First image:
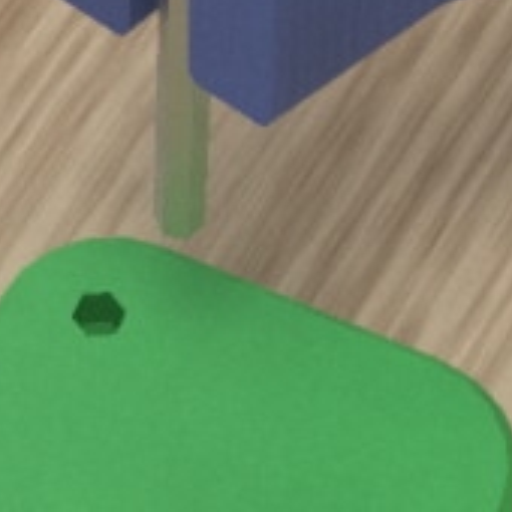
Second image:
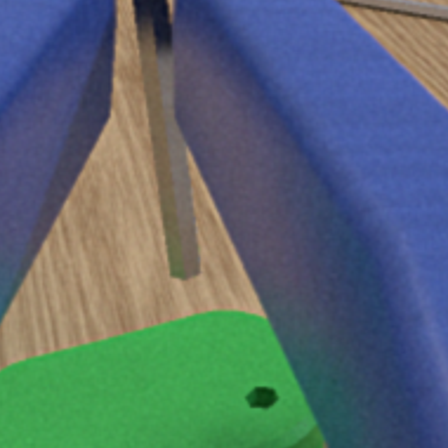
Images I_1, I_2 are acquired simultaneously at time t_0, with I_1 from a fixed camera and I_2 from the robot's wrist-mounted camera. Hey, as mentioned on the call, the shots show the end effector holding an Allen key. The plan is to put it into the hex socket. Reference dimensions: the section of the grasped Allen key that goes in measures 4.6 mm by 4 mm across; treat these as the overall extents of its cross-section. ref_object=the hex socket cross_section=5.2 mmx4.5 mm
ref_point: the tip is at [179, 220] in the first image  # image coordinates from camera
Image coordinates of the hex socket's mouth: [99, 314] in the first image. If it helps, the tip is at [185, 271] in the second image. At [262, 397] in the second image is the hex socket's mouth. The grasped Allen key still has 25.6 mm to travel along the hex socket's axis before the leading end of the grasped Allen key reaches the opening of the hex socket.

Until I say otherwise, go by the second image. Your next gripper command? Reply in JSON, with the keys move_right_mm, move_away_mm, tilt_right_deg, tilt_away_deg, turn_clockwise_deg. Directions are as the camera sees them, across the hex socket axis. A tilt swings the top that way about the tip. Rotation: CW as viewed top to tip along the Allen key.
{"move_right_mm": 8.5, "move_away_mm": 0.7, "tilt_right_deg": 0, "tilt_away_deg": 0, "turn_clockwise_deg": -17}

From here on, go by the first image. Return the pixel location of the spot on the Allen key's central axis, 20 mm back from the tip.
[183, 97]

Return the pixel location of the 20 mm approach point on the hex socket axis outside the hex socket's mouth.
[99, 202]

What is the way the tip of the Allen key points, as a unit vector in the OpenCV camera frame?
[0.05, 0.65, 0.76]

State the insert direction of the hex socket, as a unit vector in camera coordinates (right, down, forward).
[0.05, 0.65, 0.76]

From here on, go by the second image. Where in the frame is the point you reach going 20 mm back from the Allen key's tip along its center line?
[168, 140]

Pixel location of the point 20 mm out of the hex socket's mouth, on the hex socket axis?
[253, 293]

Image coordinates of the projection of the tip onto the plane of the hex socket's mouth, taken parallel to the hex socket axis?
[203, 407]

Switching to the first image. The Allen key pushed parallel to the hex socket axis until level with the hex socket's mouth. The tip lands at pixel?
[174, 363]
